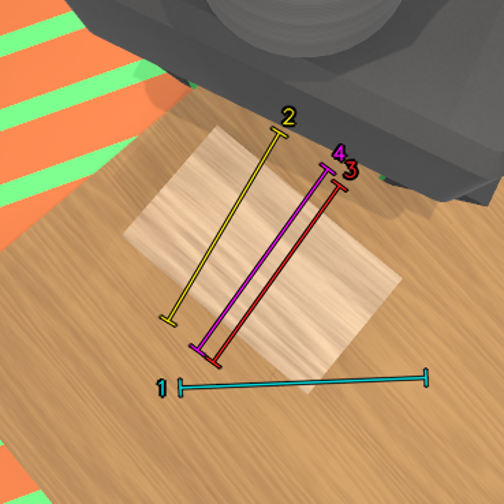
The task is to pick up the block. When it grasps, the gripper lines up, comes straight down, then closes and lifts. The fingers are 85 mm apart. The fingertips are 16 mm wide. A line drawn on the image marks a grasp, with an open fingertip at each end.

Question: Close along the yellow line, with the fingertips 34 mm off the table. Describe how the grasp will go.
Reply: It's held firmly, and lifts cleanly.
